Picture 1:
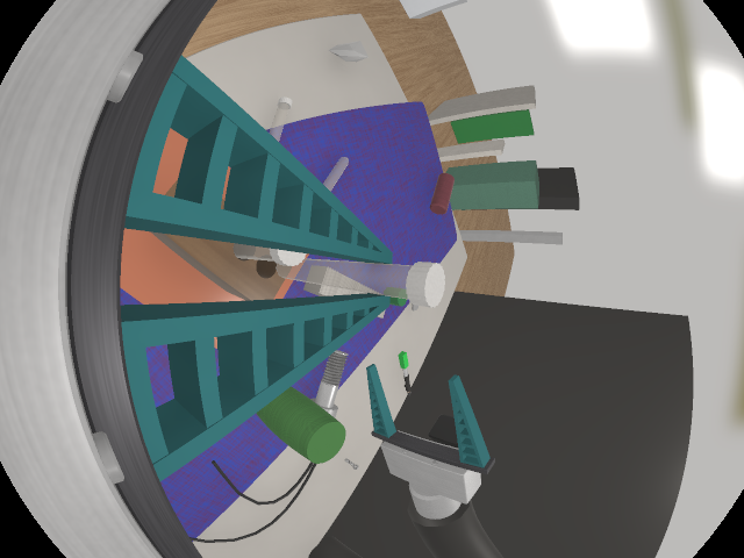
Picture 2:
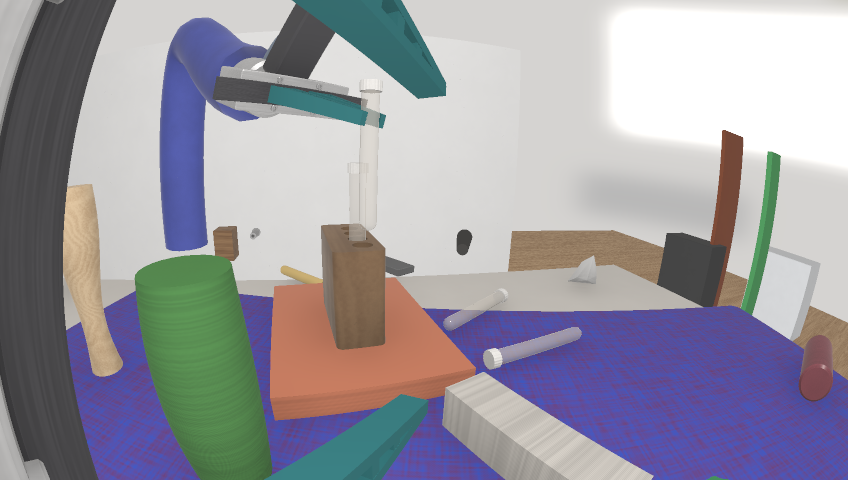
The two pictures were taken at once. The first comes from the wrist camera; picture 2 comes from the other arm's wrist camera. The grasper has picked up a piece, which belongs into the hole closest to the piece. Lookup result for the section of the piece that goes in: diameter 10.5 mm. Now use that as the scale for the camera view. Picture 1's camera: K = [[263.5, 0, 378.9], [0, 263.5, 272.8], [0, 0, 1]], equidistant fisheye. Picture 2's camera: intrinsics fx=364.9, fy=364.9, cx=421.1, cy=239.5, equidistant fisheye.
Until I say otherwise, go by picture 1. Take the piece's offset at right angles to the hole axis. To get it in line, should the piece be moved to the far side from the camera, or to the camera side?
To the camera side, 4.1 mm.
